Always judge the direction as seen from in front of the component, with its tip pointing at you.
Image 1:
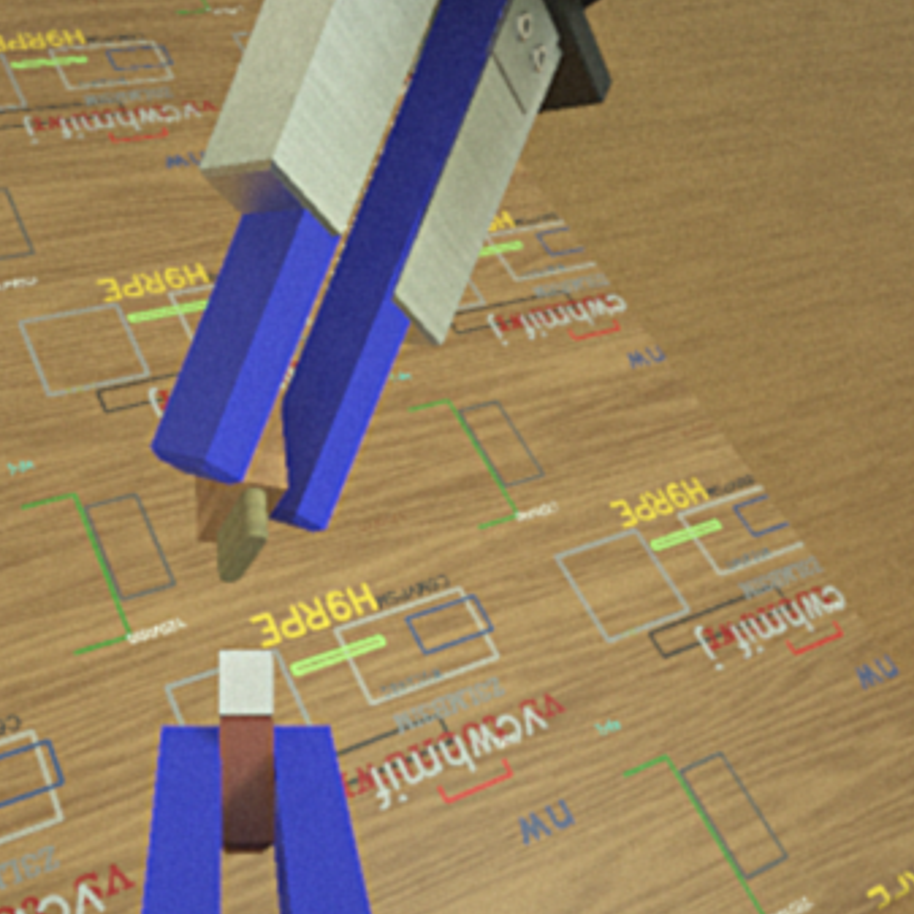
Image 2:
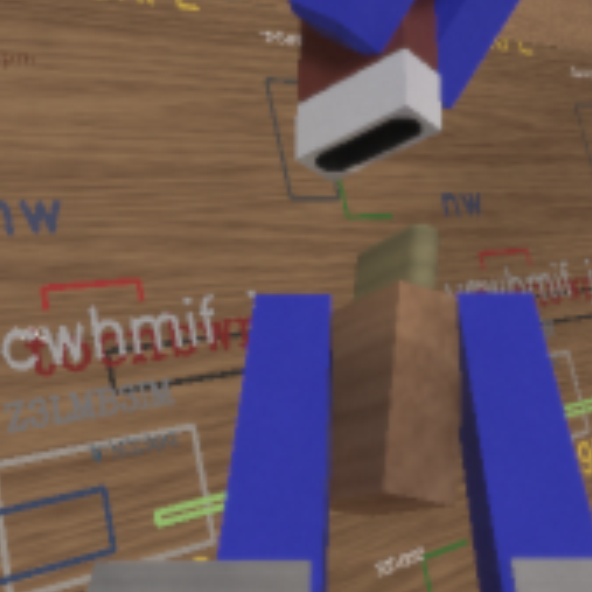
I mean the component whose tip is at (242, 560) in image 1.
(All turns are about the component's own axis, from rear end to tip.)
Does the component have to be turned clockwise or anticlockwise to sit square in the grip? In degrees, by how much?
Clockwise, 30°
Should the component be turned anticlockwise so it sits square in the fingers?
No
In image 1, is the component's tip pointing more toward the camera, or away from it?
Toward
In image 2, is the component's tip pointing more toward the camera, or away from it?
Away
